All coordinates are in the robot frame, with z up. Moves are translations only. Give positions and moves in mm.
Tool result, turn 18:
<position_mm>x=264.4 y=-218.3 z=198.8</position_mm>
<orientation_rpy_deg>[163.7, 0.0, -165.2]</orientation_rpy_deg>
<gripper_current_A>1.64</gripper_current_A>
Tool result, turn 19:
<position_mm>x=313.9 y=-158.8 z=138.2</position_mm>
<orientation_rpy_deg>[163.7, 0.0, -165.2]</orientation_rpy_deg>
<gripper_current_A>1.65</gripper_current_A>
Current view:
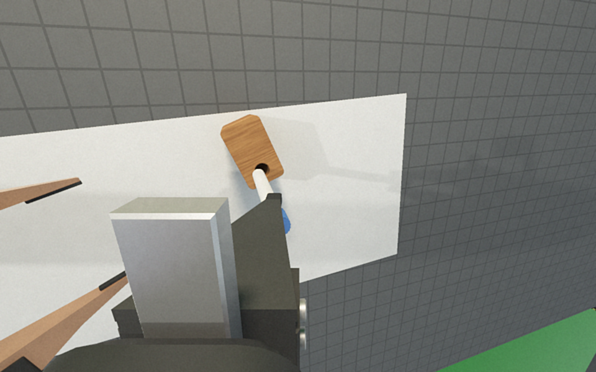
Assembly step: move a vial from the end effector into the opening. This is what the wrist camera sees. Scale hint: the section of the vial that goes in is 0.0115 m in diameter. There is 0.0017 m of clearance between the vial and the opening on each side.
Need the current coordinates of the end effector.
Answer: x=313.9 y=-158.8 z=138.2

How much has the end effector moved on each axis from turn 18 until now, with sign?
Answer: x=49.5 y=59.5 z=-60.6

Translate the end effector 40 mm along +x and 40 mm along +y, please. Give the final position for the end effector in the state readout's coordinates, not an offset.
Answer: x=353.9 y=-118.8 z=138.2
